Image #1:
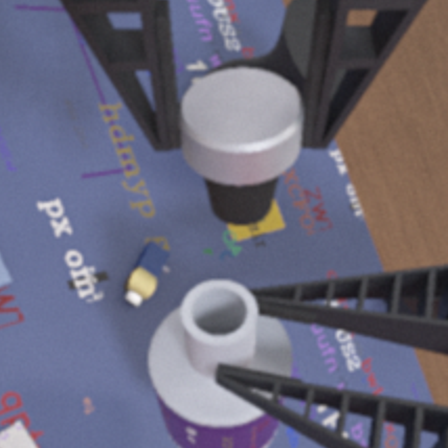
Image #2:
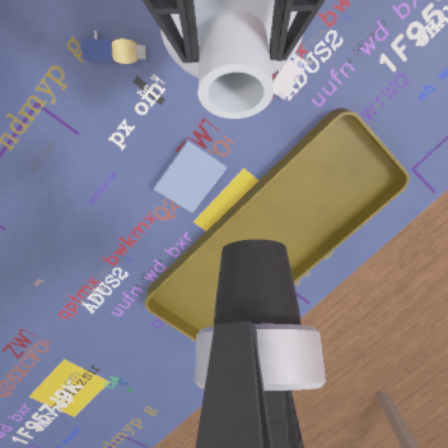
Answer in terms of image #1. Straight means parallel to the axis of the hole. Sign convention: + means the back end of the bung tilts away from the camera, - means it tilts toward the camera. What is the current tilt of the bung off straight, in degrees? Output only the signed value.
+1.6

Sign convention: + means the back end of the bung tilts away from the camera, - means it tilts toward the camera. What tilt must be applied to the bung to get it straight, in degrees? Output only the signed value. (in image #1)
-1.6

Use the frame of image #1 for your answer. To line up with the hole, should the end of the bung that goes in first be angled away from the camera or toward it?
away

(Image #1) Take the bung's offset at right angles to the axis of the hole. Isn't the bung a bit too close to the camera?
Yes

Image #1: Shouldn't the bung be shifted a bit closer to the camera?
No

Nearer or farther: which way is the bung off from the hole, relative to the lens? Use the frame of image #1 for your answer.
Nearer

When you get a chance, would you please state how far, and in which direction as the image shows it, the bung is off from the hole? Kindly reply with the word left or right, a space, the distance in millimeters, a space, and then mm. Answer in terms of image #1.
right 7 mm
